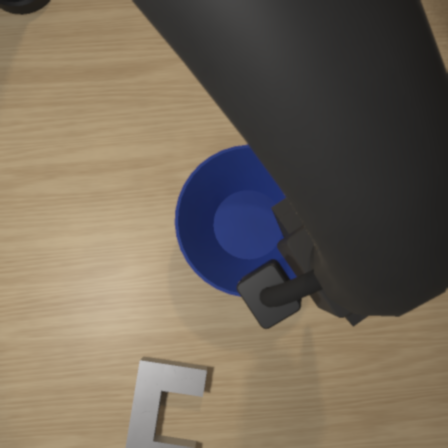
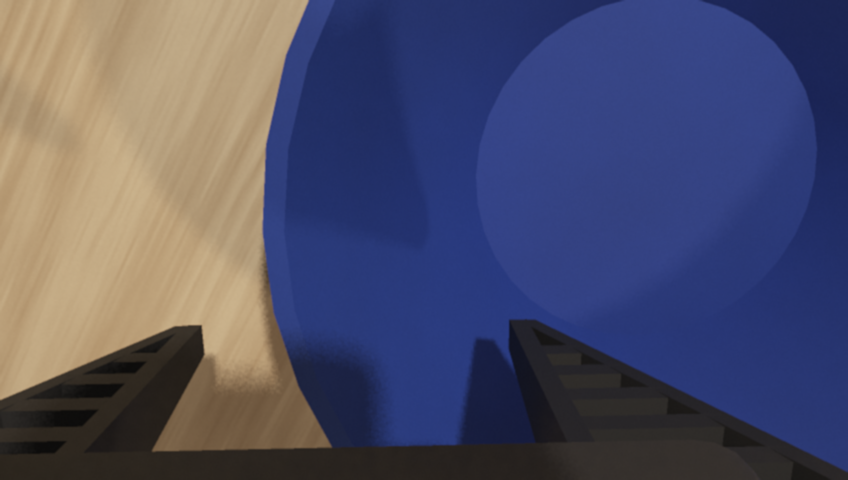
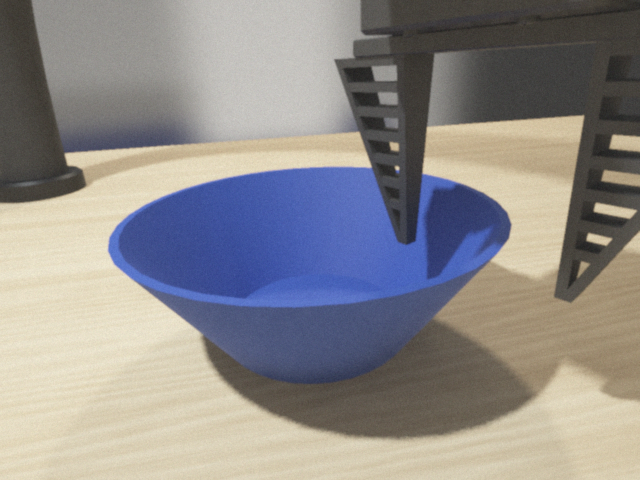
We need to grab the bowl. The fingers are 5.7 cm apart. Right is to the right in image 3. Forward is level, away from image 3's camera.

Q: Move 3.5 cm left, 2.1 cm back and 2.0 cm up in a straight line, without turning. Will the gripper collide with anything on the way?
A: No.
